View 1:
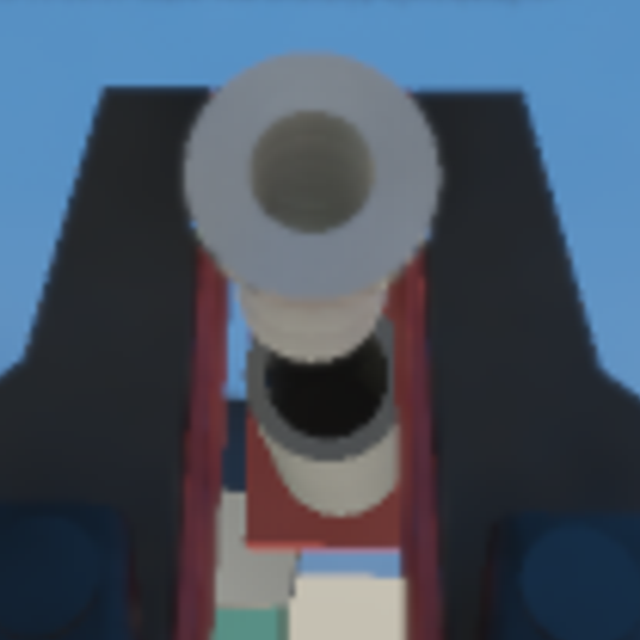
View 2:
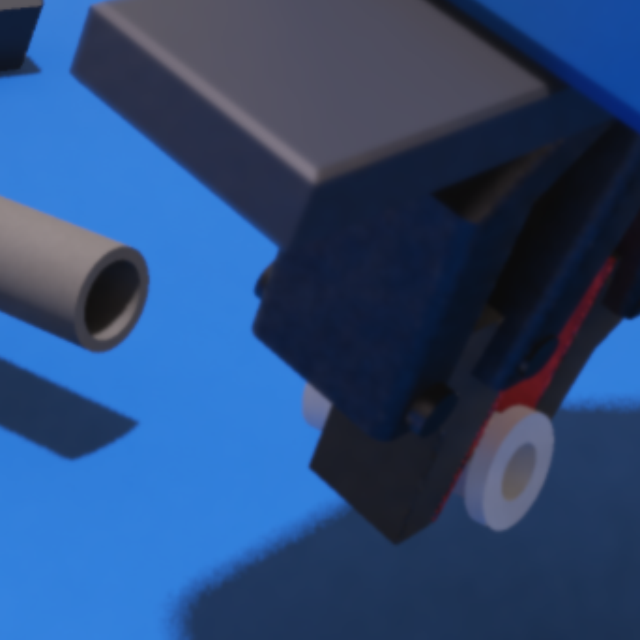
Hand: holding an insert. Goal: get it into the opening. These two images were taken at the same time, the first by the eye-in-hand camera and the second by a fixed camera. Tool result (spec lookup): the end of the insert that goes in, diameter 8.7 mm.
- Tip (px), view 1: (310, 285)
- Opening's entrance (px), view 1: (326, 373)
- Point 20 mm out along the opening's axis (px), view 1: (316, 315)
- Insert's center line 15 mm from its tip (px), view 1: (311, 215)
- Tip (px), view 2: (328, 387)
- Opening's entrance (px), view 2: (112, 299)
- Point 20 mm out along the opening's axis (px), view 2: (254, 358)
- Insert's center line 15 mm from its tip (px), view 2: (451, 442)
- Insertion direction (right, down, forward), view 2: [-0.75, -0.27, 0.61]
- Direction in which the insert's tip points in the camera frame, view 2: [-0.72, -0.28, 0.64]
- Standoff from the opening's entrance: 29.5 mm
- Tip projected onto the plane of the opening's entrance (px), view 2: (112, 297)
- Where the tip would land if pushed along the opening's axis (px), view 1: (327, 377)

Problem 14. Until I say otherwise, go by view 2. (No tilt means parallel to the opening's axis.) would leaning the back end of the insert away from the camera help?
yes

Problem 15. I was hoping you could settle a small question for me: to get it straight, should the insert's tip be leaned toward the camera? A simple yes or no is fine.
Yes

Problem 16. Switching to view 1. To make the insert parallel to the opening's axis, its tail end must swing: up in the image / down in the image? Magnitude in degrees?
0°
